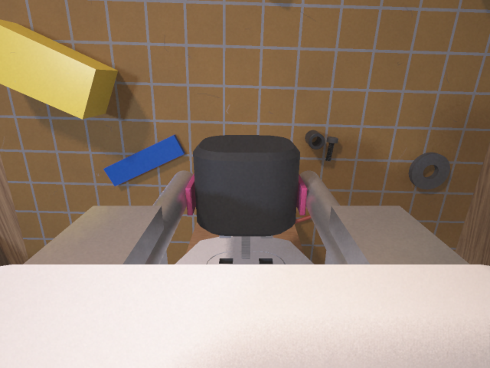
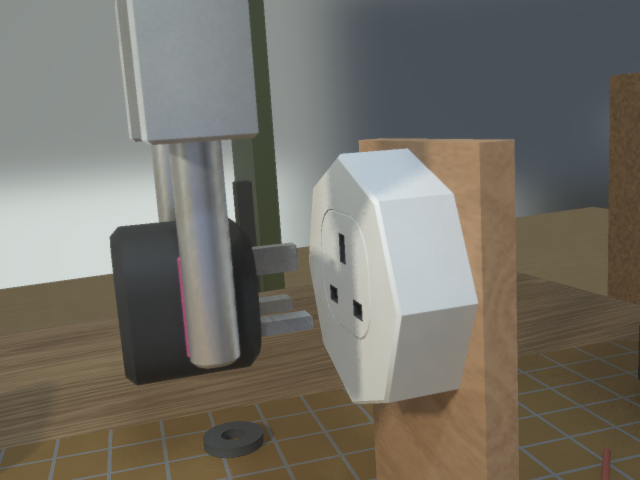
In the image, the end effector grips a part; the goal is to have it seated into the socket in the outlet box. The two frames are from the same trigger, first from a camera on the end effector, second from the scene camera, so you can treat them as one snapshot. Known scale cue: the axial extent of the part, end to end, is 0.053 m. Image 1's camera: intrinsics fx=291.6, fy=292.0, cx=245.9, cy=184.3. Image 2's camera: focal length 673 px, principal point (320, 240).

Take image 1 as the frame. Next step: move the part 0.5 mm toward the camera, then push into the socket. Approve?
Yes. It's already straight, so go ahead.
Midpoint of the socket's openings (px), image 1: (245, 271)
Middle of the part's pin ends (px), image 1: (246, 246)
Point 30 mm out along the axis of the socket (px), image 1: (246, 220)
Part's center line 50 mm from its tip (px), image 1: (246, 149)
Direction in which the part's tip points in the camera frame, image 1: [-0.01, 0.94, 0.34]
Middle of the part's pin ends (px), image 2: (297, 280)
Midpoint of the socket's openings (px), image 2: (343, 272)
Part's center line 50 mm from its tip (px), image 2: (128, 302)
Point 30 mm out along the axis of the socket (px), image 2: (249, 285)
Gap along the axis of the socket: 14.9 mm
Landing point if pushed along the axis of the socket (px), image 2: (343, 273)
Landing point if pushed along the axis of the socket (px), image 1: (245, 271)
